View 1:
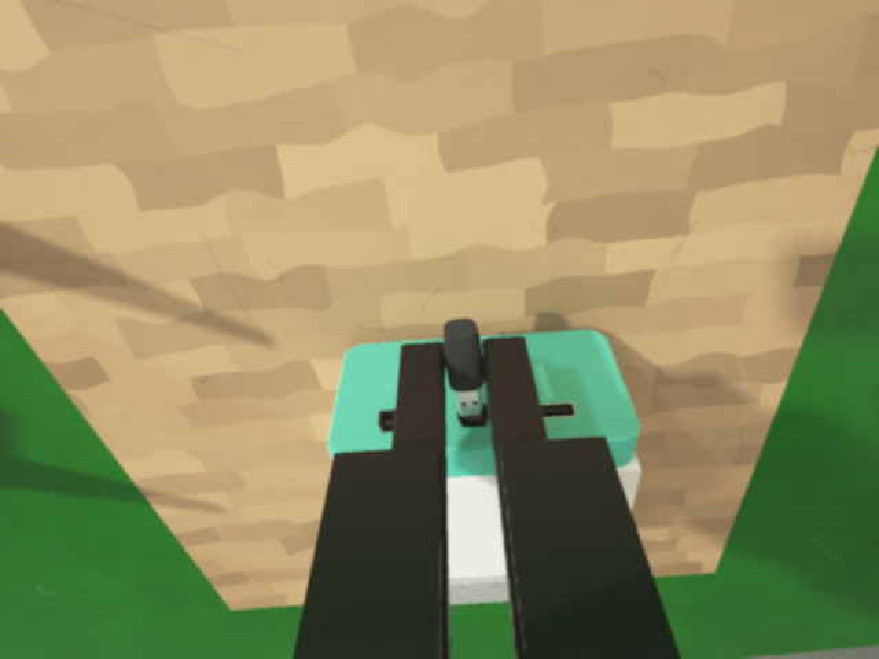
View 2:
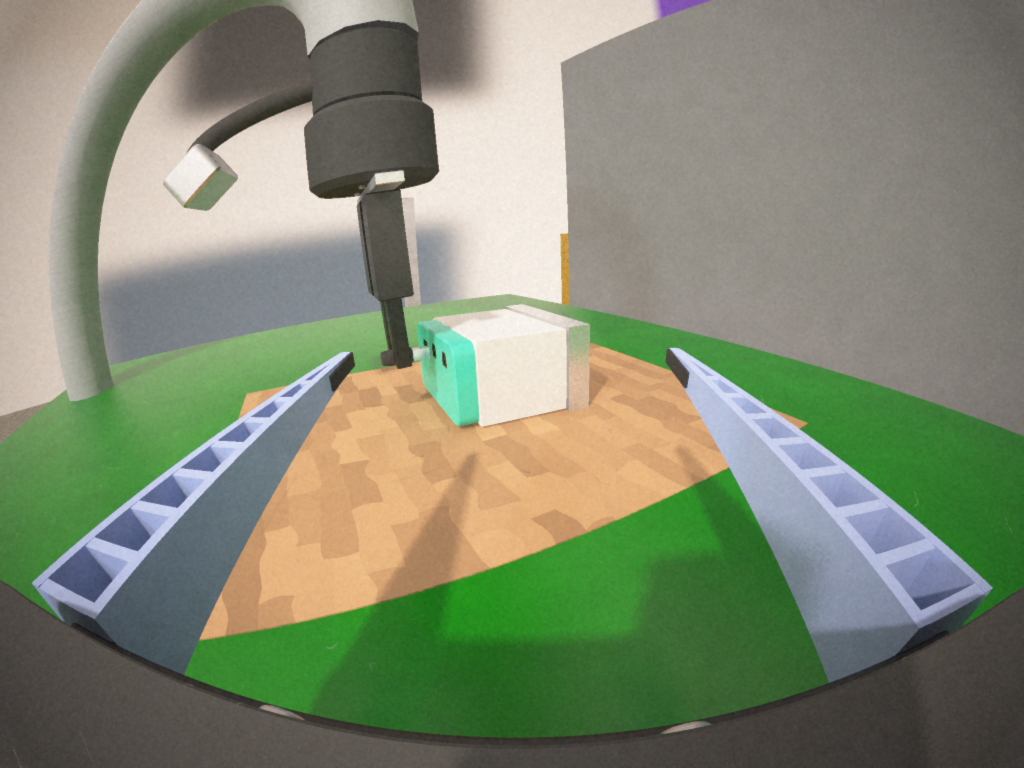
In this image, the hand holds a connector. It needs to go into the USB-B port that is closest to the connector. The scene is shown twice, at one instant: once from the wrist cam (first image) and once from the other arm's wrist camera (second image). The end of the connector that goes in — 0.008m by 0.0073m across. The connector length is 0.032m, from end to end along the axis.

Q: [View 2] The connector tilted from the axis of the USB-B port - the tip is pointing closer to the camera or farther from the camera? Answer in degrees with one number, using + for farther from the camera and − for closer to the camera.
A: 3
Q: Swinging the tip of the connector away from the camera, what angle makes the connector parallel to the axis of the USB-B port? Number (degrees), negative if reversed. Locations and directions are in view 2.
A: -3
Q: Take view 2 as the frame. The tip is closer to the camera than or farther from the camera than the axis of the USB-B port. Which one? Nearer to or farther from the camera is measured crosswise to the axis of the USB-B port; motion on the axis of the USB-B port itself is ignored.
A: Closer
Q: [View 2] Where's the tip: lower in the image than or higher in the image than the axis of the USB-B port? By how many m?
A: 0.0002 m lower
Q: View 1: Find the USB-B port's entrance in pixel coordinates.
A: [473, 415]
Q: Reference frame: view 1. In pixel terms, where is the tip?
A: [470, 407]
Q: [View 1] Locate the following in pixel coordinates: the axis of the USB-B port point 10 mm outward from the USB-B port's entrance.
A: [472, 393]
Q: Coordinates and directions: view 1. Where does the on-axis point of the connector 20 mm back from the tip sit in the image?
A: [464, 360]
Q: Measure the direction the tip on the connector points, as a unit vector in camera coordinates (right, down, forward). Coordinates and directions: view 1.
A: [0.11, 0.77, 0.63]
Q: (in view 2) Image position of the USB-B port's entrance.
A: [434, 350]
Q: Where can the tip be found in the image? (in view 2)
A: [428, 352]
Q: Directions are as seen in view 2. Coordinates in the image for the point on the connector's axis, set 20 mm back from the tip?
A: [400, 356]
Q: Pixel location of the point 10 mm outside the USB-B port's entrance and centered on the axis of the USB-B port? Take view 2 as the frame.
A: [419, 353]
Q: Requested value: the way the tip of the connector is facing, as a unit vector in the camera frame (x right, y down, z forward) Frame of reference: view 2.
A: [0.89, -0.16, 0.43]
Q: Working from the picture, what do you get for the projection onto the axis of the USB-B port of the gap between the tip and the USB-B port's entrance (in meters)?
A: 0.0040
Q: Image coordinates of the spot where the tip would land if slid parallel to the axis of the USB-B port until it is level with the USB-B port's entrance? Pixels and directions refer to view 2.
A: [434, 351]
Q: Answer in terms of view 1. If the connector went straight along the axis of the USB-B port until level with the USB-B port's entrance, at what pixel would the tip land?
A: [470, 415]
